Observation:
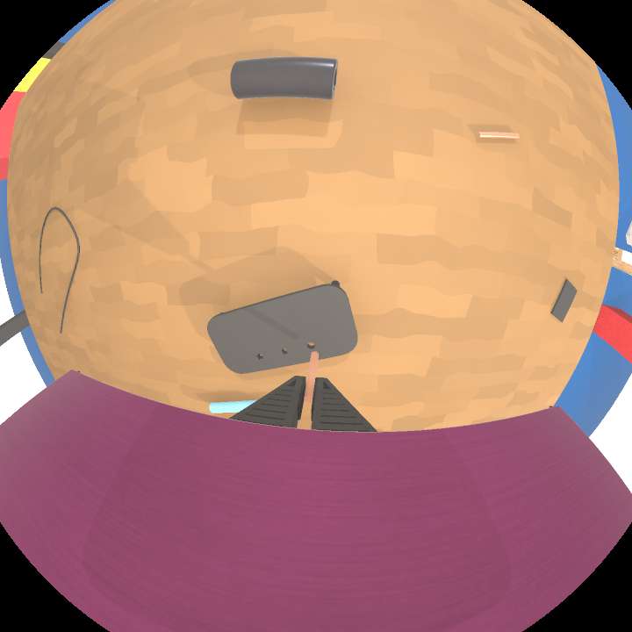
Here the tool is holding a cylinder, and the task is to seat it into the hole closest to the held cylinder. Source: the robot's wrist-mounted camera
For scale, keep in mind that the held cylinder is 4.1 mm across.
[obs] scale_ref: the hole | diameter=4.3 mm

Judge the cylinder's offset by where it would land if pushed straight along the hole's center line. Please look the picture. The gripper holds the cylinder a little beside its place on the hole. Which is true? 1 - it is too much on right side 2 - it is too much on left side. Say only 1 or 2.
1
